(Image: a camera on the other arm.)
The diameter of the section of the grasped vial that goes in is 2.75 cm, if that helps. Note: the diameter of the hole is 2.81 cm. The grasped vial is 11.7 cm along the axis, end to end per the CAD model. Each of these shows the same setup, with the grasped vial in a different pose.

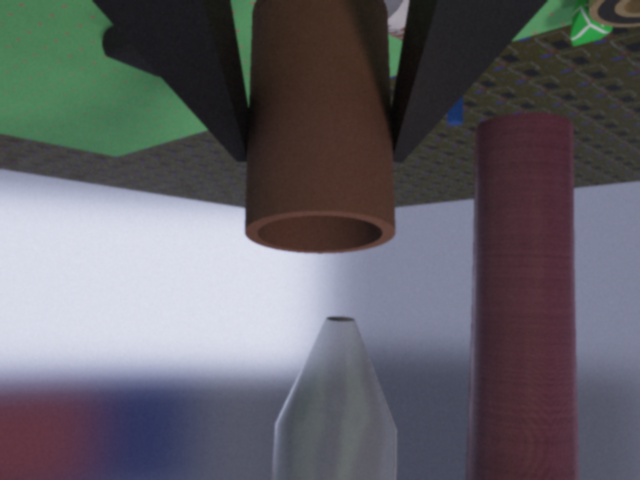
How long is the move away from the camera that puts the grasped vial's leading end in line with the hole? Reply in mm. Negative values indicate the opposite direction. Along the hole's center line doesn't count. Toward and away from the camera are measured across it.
-13.8

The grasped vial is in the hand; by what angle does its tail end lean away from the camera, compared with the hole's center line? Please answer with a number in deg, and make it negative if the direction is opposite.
-2

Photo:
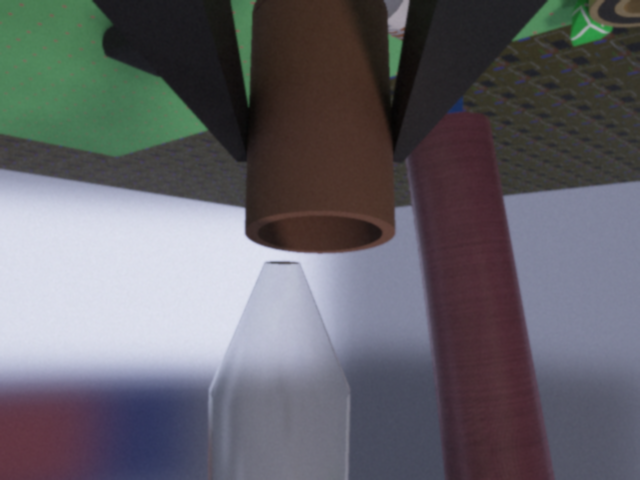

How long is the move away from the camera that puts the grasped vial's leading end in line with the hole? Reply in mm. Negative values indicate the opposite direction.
16.3

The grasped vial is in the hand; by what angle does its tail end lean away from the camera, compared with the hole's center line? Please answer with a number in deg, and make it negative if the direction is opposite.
19

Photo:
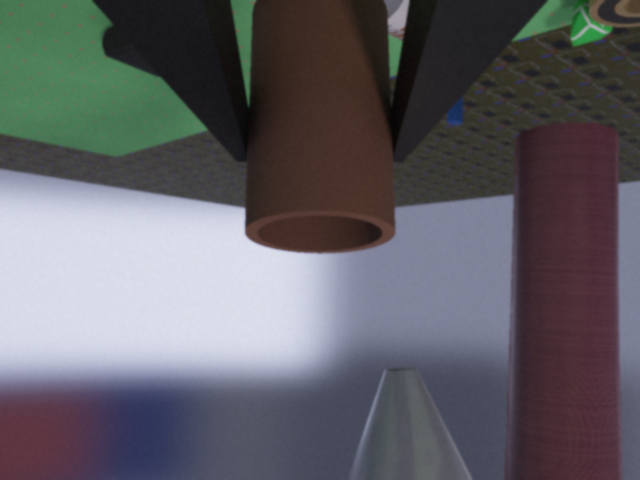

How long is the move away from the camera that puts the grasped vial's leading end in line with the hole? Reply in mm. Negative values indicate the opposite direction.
-5.0

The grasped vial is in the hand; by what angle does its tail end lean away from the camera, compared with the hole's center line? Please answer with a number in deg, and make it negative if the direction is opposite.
-1

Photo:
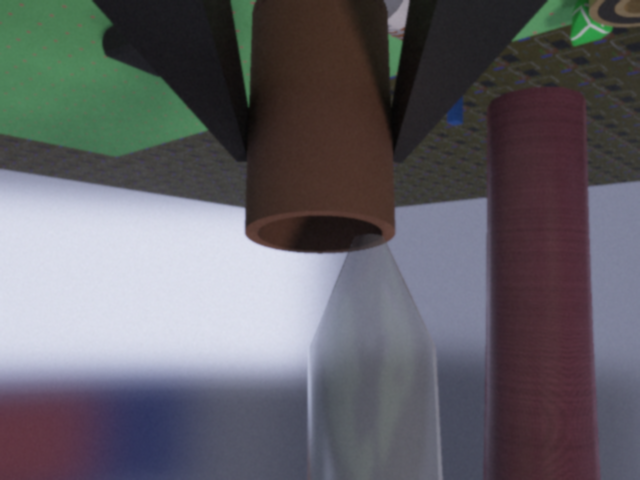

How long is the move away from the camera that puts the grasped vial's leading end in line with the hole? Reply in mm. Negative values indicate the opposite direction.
-2.8

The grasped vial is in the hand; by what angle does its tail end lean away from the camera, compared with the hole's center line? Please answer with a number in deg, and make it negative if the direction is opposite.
0

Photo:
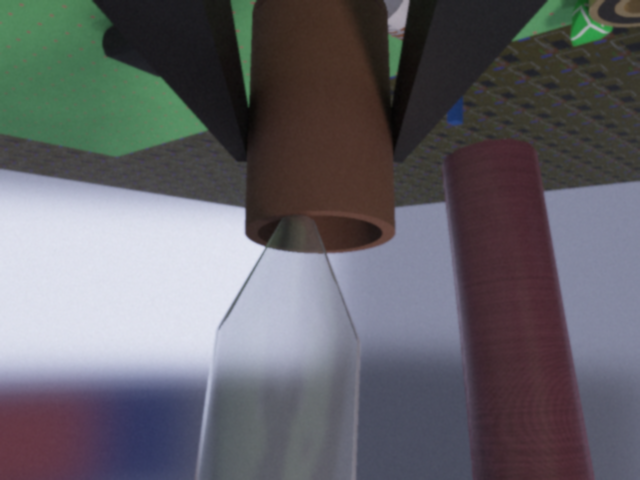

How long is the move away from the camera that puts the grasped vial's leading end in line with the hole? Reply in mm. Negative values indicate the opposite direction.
11.6

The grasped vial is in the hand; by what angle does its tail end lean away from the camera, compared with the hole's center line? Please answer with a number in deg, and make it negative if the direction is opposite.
-8

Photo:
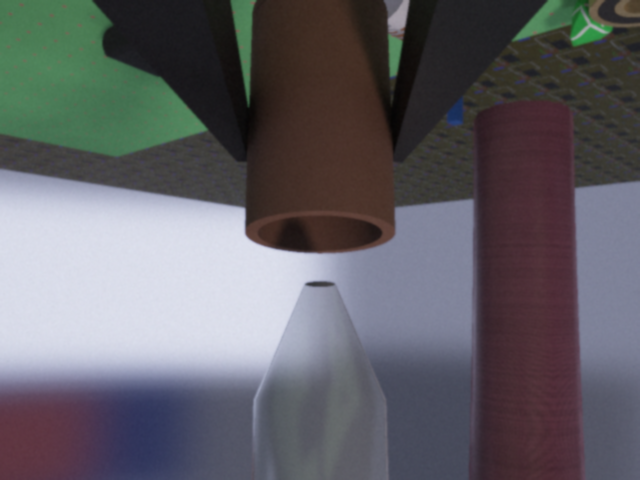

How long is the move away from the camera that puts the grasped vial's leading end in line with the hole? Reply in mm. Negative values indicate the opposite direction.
0.0

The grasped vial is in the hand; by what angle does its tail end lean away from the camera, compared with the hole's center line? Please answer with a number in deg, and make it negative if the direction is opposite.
0

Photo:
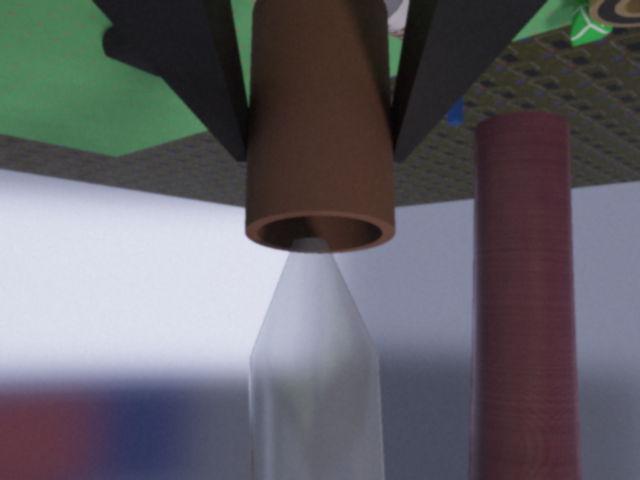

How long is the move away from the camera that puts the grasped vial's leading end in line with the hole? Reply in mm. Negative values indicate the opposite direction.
2.5

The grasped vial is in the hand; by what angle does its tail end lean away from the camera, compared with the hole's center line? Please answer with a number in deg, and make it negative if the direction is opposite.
6

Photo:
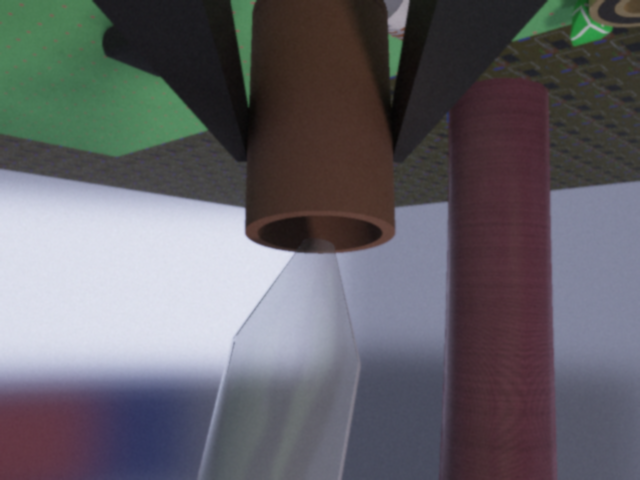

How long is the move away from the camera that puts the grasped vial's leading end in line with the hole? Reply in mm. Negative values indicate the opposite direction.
0.1

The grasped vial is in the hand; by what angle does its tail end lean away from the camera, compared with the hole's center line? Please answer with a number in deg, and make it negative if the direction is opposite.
-4
